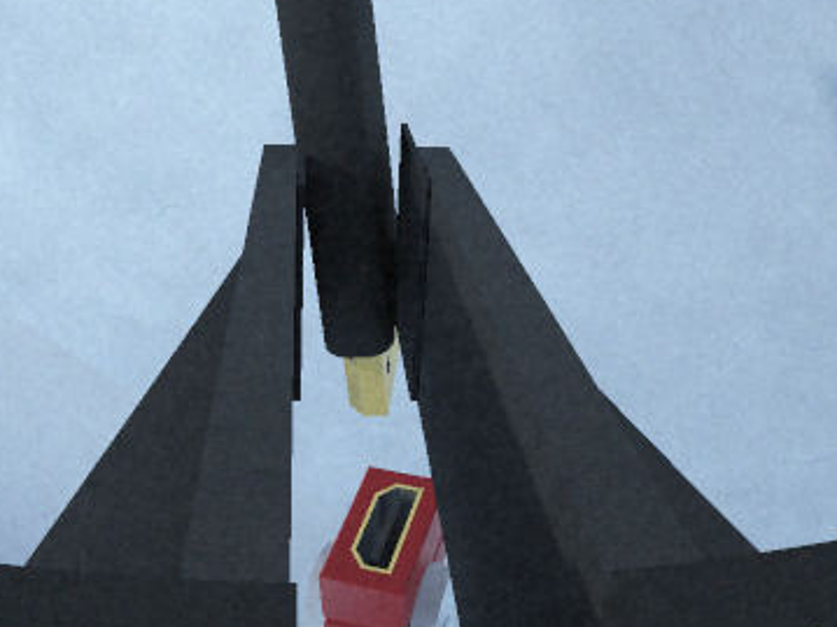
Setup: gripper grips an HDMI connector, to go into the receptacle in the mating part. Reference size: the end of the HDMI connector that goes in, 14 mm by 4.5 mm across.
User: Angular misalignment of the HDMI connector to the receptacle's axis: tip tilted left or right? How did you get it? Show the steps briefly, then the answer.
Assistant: Tip at [375, 381]
30 mm back along its center line: [344, 142]
If it were straight, that would be at [365, 158]
The difference has a component of 20.1 px left
At about 9.9 px/mm, that's 20.1 / 9.9 = 2.0 mm
Its tail end leans asin(2.0 / 30) = 4° that way, so its tip points right
=> Right
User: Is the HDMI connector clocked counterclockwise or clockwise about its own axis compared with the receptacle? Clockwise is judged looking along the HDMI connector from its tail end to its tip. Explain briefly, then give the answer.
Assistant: Across its tip, its midline runs from [355, 381] to [394, 380]
Matched to the receptacle, that would run from [356, 379] to [393, 383]
So it's rolled about 11° counterclockwise
=> Counterclockwise
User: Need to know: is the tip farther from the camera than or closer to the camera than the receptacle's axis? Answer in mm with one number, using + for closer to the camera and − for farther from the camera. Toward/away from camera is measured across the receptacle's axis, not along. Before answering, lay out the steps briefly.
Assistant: Tip at [375, 381], receptacle at [385, 525]
Gap along the axis ≈ 29.1 mm
Pushed straight in, it lands at [381, 537]
Its miss has a component of 10.9 px closer to the camera
Scale that way ≈ 5.62 px/mm
Offset = 10.9 / 5.62 = 1.9 mm
=> 1.9
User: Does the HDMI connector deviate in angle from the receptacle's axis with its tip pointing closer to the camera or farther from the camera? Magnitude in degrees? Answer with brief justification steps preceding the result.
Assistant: If it were straight, the HDMI connector would be seen about 47° from end-on
It's seen about 55° from end-on
Its tail end leans 55 - 47 = 8° farther from the camera, so its tip points closer to the camera
=> Closer, 8 degrees
